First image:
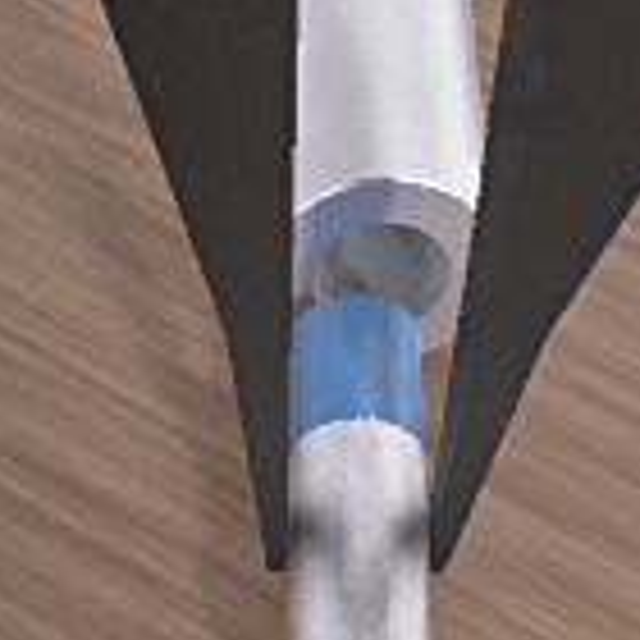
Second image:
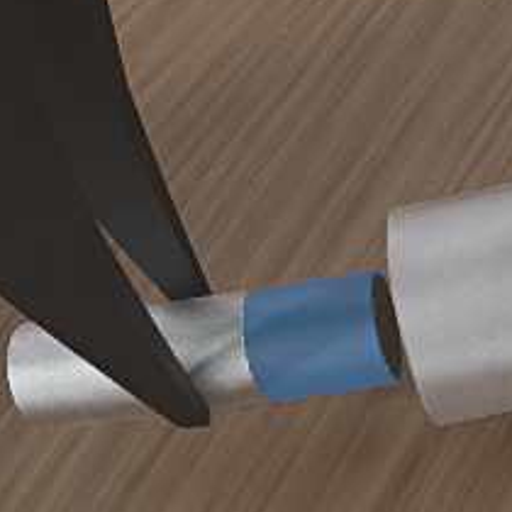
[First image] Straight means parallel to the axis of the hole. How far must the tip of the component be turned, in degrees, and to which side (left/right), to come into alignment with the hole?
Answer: 2 degrees, left
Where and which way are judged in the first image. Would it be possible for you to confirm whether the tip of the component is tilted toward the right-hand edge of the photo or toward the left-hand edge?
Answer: It is tilted toward the right-hand edge.
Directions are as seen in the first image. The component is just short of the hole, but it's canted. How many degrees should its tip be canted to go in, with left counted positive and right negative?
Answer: +2°
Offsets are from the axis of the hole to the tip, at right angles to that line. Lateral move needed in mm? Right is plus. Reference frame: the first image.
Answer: 4 mm
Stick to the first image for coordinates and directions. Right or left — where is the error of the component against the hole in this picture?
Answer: Left
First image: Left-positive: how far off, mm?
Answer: 4 mm
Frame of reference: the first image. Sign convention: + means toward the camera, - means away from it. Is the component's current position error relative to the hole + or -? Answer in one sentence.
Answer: The error is -.
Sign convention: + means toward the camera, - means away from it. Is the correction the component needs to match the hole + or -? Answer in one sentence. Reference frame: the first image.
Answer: The correction is +.
